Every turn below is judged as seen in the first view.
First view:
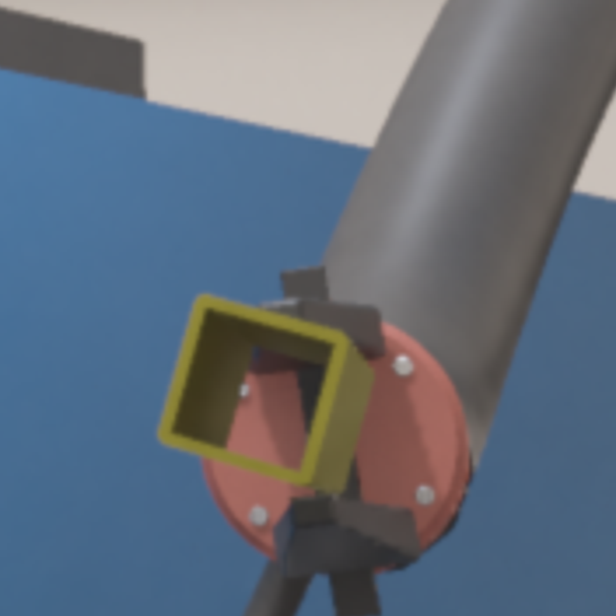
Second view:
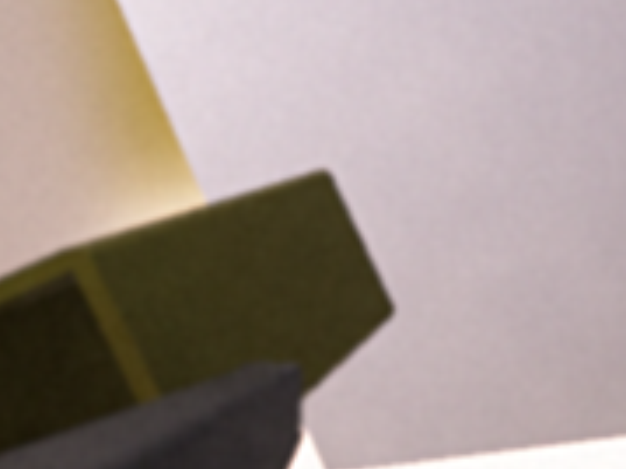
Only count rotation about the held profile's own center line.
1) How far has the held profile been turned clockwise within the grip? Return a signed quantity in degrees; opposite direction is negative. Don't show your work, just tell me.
24
